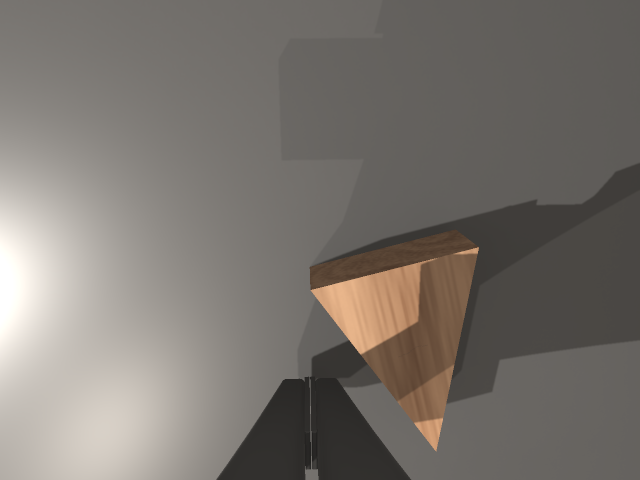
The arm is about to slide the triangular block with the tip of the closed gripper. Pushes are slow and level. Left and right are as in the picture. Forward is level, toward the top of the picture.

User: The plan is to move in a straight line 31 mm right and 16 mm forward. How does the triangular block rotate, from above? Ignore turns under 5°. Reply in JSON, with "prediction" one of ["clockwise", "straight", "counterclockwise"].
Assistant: {"prediction": "counterclockwise"}
